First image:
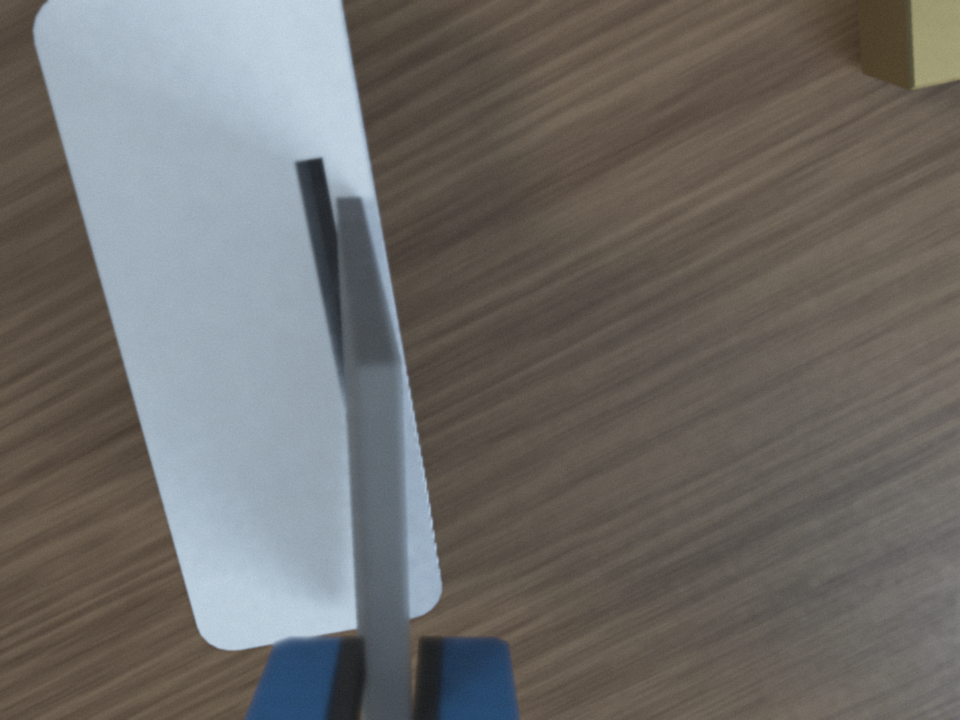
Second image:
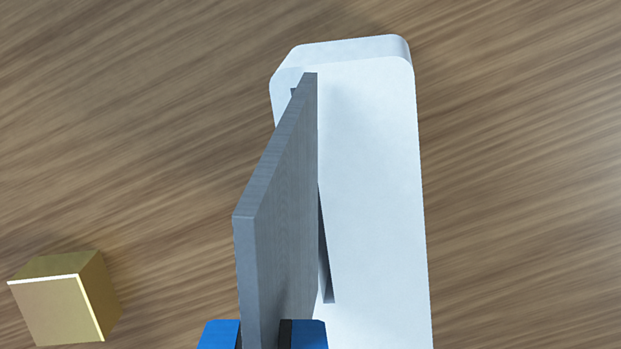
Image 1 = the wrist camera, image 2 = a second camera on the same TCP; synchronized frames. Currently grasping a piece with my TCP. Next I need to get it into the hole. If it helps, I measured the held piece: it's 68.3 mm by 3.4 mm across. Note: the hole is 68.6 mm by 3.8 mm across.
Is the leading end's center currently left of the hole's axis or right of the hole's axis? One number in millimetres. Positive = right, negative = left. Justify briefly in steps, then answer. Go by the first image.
Leading end at [359, 432], hole at [354, 392]
Gap along the axis ≈ 2.4 mm
Pushed straight in, it lands at [358, 425]
Its miss has a component of 3.3 px right
Scale that way ≈ 6.94 px/mm
Offset = 3.3 / 6.94 = 0.5 mm
So: +0.5
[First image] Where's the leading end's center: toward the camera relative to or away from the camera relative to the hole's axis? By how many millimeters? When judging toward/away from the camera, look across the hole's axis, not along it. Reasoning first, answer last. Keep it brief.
The first image: leading end at [359, 432], hole at [354, 392]
The second image: leading end at [311, 190], hole at [314, 203]
Let g be the gap along the axis, d the offset away from the first image's camera, and s the offset to the right in the first image
s ≈ 0.5 mm
In the first image it looks 5.7 mm out along the axis: 0.4 g + 0.92 d = 5.7
In the second image it looks -3.4 mm out along the axis: 0.45 g - 0.87 d + 0.19 s = -3.4
Solving: g = 2.3 mm, d = 5.2 mm
So: 5.2 mm away
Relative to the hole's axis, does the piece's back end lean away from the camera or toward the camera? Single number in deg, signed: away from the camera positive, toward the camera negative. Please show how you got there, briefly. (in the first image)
Leading end at [359, 432]
50 mm back along its center line: [378, 611]
If it were straight, that would be at [368, 638]
The difference has a component of 26.2 px toward the camera
At about 8.12 px/mm, that's 26.2 / 8.12 = 3.2 mm
Its back end leans asin(3.2 / 50) = 4° that way, so its leading end points away from the camera
So: -4
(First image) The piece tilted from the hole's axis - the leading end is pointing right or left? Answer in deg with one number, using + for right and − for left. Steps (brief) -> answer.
Leading end at [359, 432]
50 mm back along its center line: [378, 611]
If it were straight, that would be at [368, 638]
The difference has a component of 11.8 px right
At about 9.7 px/mm, that's 11.8 / 9.7 = 1.2 mm
Its back end leans asin(1.2 / 50) = 1° that way, so its leading end points left
So: -1
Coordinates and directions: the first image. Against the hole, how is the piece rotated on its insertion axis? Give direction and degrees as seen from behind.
Clockwise 8°
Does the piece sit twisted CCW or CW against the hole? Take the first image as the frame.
It sits twisted 8° CW.
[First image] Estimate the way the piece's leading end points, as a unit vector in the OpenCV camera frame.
[-0.14, -0.31, 0.94]
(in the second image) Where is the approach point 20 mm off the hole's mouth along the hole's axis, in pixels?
[305, 238]
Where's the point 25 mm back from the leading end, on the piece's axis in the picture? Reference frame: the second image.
[297, 239]
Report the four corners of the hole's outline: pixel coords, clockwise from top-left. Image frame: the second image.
[290, 88], [304, 86], [335, 303], [323, 303]
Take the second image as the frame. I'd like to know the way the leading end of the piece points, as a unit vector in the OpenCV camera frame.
[0.14, -0.46, 0.88]
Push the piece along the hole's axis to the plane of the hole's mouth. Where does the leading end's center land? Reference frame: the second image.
[312, 187]
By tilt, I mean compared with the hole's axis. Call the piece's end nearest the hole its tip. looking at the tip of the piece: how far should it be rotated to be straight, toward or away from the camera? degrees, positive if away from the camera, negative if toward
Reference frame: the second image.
+4°
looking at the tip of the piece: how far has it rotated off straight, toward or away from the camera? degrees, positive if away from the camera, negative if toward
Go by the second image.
-4°
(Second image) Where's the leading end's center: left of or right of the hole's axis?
left
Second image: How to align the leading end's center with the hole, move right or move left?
right
